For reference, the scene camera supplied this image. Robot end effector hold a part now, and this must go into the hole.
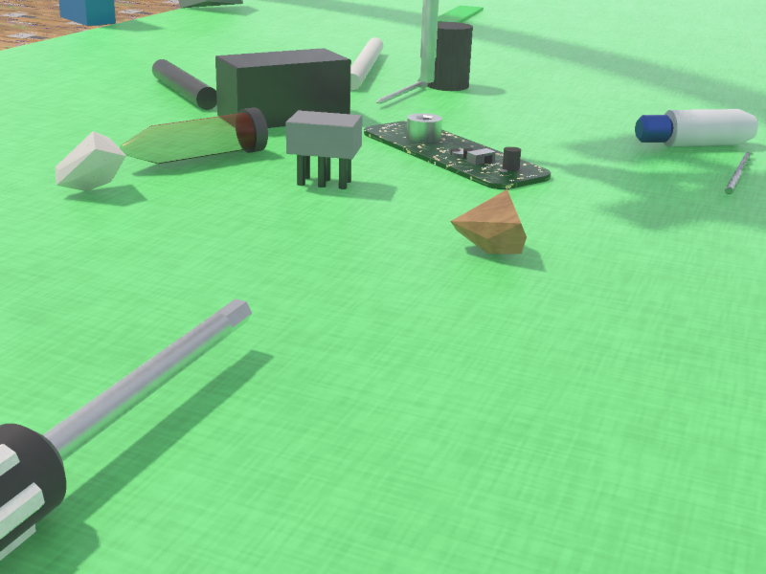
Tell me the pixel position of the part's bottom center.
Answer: x=426, y=81
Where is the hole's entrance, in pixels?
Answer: x=424, y=117
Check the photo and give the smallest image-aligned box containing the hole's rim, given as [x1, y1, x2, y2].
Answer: [417, 115, 432, 119]
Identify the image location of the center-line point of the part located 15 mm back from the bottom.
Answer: x=428, y=45
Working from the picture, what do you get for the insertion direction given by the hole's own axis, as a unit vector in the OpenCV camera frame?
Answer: [-0.03, 0.91, 0.41]
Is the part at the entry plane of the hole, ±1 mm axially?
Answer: No
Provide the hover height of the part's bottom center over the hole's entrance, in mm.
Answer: 15.6
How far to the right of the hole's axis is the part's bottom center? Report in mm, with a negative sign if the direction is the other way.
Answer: +0.1
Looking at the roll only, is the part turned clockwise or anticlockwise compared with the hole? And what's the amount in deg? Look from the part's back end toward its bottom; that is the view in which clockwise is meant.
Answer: Unclear from this view: somewhere between 26° clockwise and 4° anticlockwise. I'd look again from closer, or from another side.
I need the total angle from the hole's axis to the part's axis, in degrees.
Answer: 0
